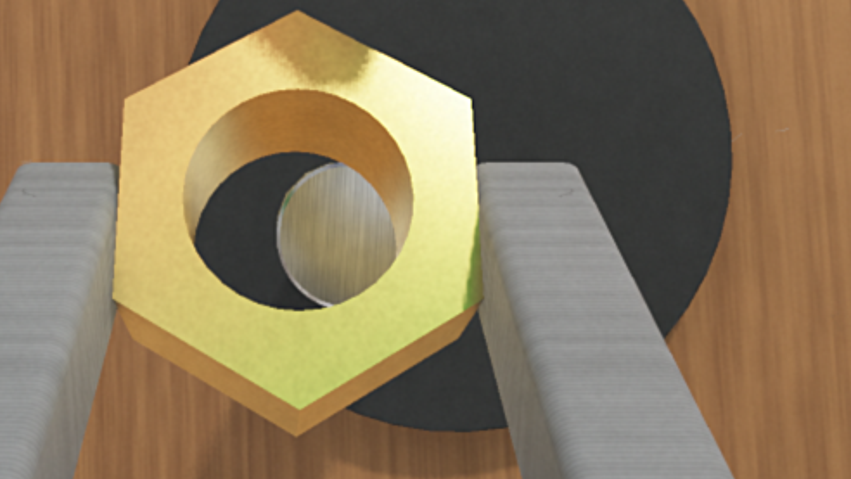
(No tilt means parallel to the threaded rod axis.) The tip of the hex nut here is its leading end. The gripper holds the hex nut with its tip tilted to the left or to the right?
The tip is tilted to the left.

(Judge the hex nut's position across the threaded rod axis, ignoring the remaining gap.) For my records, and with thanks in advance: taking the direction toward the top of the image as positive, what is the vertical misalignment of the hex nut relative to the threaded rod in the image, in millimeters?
+1.6 mm

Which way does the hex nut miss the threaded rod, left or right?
left

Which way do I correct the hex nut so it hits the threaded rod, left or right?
right

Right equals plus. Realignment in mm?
1.7 mm

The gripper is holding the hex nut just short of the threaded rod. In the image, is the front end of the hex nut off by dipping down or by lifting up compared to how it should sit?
down

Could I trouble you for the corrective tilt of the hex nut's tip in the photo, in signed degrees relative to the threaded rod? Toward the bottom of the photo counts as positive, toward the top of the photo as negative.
-20°
